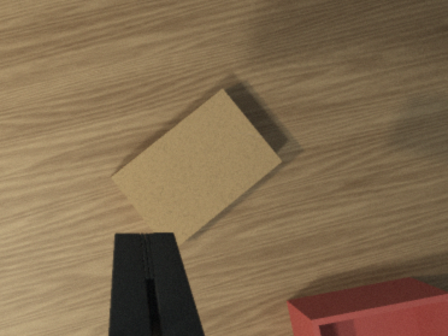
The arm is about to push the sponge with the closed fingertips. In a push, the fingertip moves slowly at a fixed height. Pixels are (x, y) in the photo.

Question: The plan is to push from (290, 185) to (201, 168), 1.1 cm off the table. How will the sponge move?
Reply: It slides, and turns counterclockwise by about 25° (seen from above).
